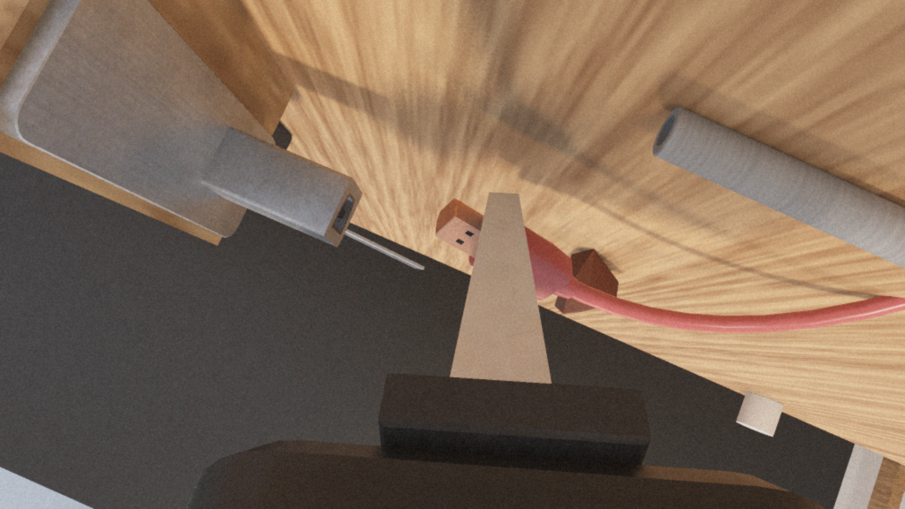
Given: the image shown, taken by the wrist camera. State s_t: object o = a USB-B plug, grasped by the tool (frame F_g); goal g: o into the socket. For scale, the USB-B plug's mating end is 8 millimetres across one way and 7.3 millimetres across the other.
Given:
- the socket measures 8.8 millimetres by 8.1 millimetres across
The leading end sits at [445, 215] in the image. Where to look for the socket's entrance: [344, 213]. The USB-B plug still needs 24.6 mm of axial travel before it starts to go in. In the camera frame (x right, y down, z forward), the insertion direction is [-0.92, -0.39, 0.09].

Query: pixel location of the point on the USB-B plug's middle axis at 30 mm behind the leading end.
[541, 271]

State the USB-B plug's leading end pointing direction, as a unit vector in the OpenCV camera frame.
[-0.79, -0.44, -0.42]

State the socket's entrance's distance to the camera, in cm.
15.7 cm

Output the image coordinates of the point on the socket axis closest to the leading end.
[435, 252]

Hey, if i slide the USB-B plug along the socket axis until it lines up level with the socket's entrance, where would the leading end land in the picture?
[349, 174]

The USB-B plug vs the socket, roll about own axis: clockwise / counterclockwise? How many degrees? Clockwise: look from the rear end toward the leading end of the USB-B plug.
clockwise, 39°

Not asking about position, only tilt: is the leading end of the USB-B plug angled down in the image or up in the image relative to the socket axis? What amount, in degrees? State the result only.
up, 6°

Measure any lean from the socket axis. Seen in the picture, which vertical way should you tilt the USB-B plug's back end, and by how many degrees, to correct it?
Up, 6°

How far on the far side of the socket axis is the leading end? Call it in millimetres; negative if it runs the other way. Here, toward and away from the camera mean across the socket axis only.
-9.3

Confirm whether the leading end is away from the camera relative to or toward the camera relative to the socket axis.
toward

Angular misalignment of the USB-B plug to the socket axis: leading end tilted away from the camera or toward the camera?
toward

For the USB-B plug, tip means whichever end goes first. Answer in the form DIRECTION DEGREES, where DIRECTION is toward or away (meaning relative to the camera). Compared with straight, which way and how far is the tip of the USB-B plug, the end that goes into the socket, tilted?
toward 29
